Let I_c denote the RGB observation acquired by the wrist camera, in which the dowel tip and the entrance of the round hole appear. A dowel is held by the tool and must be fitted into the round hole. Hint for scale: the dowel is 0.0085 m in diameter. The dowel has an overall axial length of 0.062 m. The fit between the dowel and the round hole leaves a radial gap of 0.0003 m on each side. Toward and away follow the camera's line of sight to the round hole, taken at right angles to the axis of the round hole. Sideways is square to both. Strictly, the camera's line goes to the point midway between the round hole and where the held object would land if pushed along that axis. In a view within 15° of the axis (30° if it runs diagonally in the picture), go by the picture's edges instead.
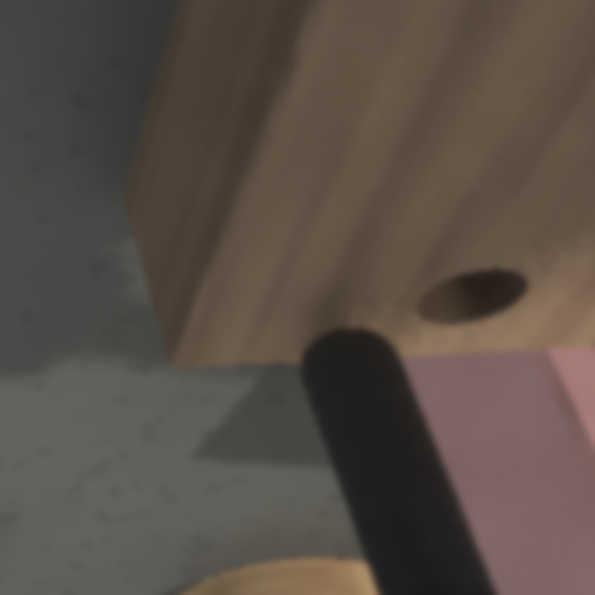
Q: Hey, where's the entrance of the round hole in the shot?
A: x=471, y=297

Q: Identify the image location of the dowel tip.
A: x=337, y=335

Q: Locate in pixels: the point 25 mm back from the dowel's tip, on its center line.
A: x=420, y=551

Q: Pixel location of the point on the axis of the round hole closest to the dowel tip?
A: x=480, y=316

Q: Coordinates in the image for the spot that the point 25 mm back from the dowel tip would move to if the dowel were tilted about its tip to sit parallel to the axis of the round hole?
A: x=420, y=551

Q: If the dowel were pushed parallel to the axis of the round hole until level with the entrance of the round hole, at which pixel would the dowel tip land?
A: x=330, y=316

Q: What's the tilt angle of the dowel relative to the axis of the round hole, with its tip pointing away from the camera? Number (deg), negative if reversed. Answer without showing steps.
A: 0

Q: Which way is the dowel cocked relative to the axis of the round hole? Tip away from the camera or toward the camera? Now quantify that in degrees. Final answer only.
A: 0 degrees

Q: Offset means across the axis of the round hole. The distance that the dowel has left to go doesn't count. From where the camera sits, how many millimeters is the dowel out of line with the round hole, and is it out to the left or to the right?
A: 11.4 mm, to the left

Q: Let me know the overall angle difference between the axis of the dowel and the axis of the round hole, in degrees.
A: 0 degrees
